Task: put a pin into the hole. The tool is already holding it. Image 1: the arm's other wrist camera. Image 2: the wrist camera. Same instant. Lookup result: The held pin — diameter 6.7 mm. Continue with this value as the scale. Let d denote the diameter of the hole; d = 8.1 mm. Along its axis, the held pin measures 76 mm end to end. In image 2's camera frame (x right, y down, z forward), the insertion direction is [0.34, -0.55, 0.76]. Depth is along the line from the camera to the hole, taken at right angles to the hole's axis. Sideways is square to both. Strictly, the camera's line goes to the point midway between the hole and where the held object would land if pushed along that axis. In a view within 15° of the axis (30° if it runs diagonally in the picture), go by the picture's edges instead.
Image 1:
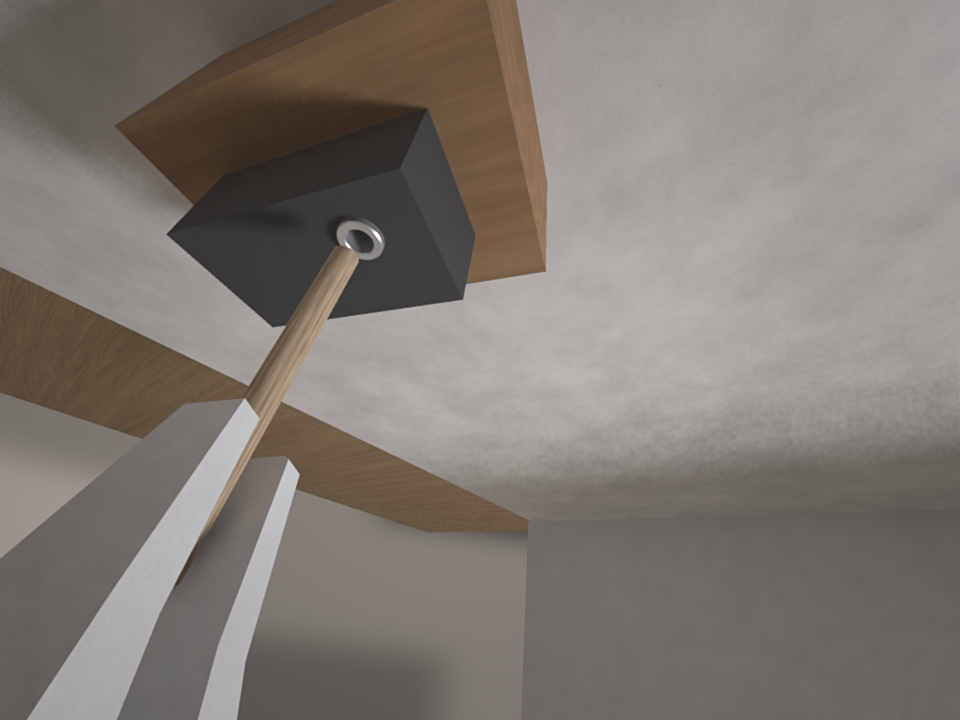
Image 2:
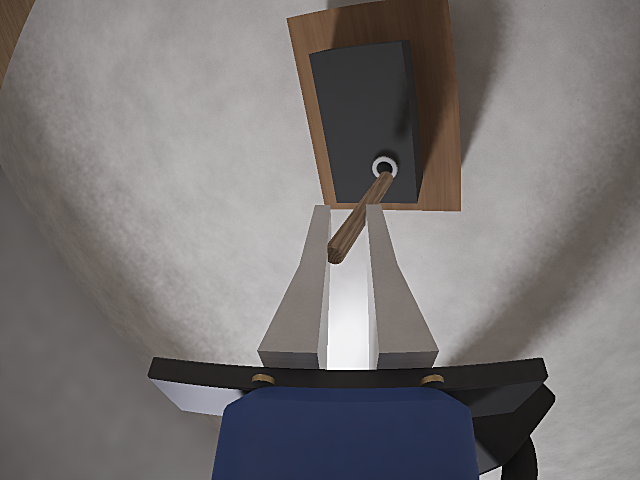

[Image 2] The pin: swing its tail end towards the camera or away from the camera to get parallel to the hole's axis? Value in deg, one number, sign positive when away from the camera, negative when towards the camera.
5

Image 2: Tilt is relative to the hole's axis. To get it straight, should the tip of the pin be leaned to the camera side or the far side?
Lean it 5° to the camera side.

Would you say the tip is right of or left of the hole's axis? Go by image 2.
Right

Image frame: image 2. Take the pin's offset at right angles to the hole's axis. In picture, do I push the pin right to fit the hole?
No

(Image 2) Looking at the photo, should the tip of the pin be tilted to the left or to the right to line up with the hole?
To the left.

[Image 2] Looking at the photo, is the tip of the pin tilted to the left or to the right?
To the right.

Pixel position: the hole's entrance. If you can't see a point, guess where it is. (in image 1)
[359, 242]

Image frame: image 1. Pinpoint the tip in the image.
[347, 254]

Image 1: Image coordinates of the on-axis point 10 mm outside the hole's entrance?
[348, 265]

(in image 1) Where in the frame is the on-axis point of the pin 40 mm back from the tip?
[270, 385]

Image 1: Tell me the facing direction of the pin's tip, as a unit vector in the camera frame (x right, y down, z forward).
[0.21, -0.83, 0.52]

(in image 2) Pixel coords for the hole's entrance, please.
[384, 169]

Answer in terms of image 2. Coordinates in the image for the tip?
[386, 177]

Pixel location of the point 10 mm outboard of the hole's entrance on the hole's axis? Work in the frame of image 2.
[380, 176]

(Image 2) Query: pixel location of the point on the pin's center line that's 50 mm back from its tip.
[357, 220]

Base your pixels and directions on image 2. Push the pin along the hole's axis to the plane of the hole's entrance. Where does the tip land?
[389, 170]

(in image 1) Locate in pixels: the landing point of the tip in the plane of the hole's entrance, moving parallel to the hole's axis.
[357, 234]

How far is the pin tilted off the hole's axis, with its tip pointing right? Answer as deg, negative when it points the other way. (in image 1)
3

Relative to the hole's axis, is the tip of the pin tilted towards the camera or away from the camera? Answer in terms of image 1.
Towards

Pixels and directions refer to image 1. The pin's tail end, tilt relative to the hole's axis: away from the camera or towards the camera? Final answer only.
Away

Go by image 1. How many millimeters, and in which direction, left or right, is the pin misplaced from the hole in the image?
1.4 mm, left

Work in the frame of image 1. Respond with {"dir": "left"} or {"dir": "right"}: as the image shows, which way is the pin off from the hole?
{"dir": "left"}
